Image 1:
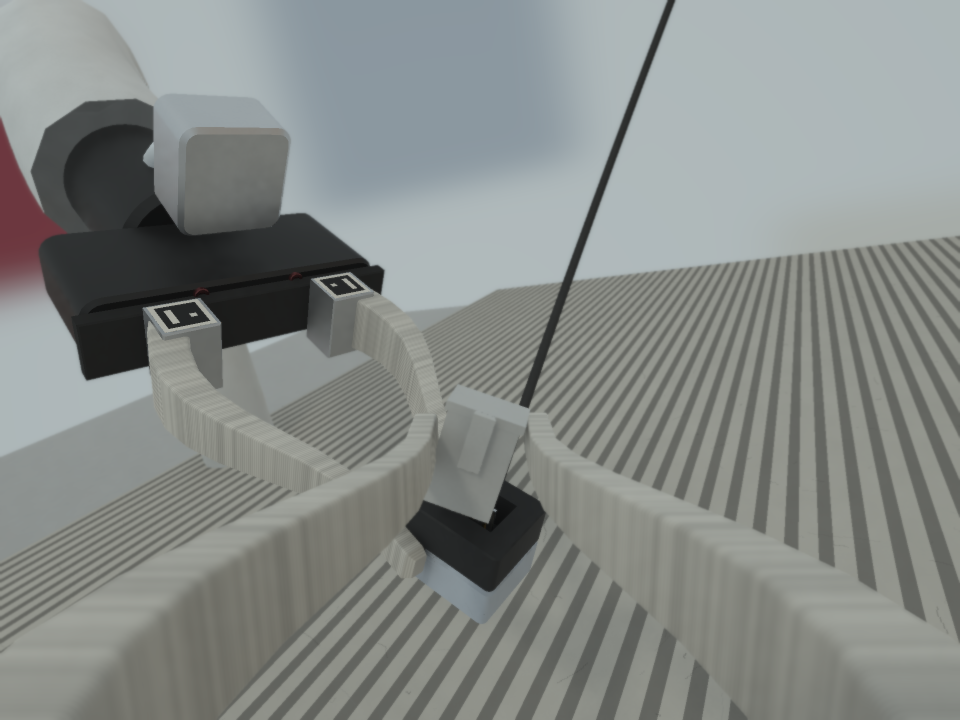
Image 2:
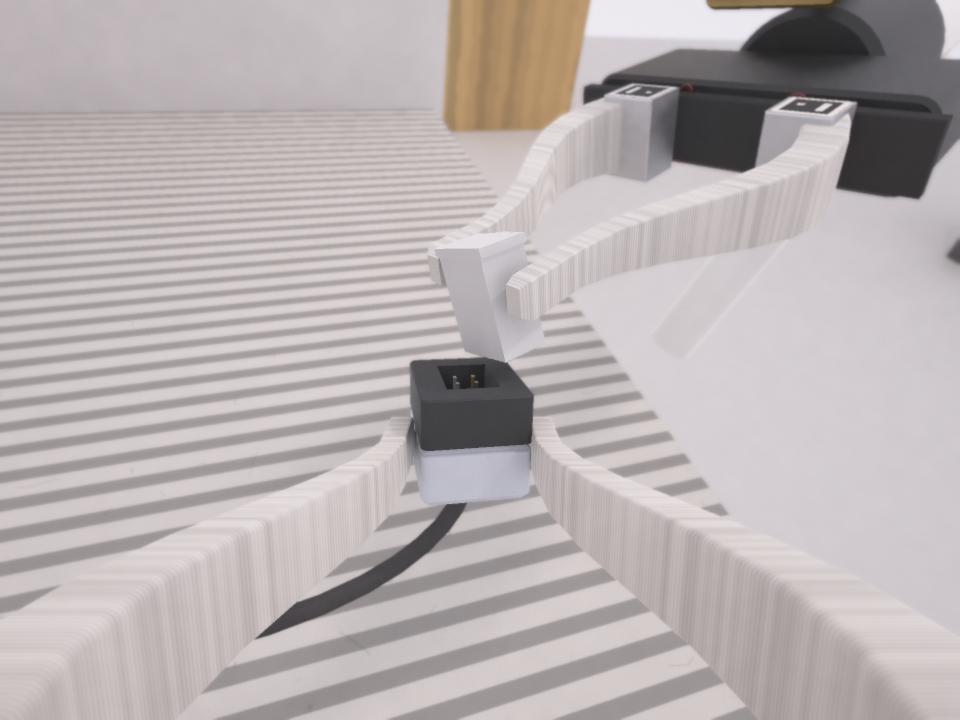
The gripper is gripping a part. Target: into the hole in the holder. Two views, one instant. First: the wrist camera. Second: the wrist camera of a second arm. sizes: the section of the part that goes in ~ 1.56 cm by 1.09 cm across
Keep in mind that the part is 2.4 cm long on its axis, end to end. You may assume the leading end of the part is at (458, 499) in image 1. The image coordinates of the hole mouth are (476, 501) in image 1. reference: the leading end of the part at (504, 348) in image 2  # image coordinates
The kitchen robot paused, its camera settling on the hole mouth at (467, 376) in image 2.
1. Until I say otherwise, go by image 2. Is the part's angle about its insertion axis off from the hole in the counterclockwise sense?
Yes.
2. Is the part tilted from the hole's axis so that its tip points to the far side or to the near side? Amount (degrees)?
far side, 3 degrees
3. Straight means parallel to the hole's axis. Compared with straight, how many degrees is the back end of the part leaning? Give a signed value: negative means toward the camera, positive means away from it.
-3°
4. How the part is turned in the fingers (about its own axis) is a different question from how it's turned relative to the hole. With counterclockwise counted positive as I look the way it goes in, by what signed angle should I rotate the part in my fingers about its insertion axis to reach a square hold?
9°
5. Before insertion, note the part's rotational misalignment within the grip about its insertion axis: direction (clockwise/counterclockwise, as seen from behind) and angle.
Clockwise, 9°
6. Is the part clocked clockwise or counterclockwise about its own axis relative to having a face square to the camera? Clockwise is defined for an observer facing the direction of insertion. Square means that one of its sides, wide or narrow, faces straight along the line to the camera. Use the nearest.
counterclockwise
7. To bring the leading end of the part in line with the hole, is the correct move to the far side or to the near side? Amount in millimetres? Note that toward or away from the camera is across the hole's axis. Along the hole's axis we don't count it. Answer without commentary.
near side, 1 mm
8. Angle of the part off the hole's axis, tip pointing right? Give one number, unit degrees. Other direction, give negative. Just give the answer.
15
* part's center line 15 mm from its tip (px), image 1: (478, 441)
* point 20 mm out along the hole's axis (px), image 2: (468, 285)
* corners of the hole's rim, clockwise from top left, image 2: (436, 366), (484, 364), (500, 387), (446, 389)
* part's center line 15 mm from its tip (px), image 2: (488, 283)
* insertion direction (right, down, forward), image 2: [-0.02, 0.96, 0.29]
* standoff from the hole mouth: 6 mm
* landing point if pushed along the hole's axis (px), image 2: (503, 374)
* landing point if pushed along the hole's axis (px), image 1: (455, 519)
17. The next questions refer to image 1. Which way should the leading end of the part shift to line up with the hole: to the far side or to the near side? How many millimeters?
far side, 7 mm
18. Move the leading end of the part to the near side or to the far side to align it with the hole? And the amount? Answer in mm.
far side, 7 mm
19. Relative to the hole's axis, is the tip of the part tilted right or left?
left
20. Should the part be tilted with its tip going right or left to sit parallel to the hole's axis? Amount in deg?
right, 7 degrees
